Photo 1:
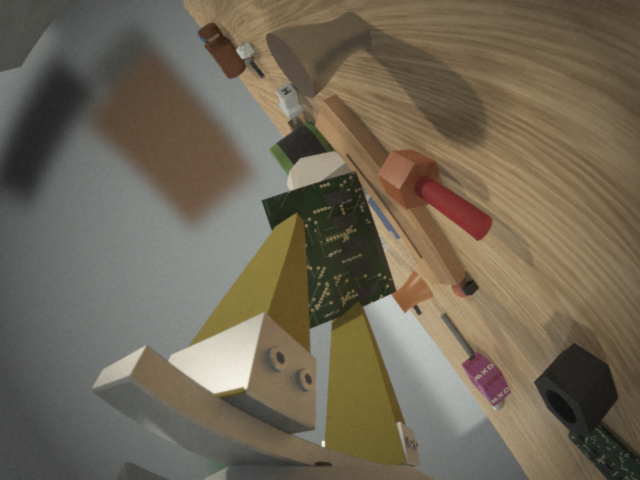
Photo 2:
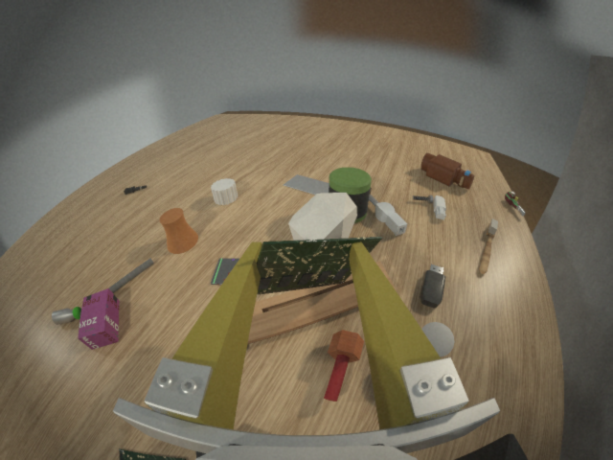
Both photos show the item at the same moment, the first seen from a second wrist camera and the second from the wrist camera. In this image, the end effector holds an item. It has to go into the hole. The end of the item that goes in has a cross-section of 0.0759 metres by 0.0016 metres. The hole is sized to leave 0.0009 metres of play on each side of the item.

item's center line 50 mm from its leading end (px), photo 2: (326, 247)
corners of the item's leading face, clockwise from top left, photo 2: (249, 293), (340, 281), (341, 283), (249, 295)
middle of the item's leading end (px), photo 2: (299, 288)

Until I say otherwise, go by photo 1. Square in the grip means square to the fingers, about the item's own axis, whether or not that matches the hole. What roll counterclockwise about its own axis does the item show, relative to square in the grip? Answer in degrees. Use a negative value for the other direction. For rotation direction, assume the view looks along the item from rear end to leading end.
19
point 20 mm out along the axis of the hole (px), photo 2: (313, 285)
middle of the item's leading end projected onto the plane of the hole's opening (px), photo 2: (298, 294)

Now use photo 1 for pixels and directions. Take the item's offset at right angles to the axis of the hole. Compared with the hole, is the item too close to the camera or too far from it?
Too far

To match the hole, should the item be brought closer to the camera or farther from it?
Closer

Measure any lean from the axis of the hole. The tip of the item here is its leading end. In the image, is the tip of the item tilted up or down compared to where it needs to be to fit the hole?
down

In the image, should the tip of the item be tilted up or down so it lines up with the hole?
up

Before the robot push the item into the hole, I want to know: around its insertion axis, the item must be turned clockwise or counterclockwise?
Counterclockwise

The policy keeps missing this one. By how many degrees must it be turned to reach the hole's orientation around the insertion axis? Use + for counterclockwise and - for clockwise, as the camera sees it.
3°
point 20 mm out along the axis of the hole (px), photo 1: (361, 225)
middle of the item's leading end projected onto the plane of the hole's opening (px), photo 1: (392, 219)
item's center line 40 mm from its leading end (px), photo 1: (313, 255)

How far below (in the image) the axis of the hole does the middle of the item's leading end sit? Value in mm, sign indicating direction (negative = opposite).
8.4

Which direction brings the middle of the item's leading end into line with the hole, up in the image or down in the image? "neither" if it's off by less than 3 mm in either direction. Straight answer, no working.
up
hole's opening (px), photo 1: (386, 206)
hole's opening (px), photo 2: (311, 295)
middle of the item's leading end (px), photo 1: (377, 232)

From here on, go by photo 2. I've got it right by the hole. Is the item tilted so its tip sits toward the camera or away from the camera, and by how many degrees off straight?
Tip toward the camera, 10°

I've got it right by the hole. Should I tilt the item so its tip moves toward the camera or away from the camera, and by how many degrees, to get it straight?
Tip away from the camera, 10°

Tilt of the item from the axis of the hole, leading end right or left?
left
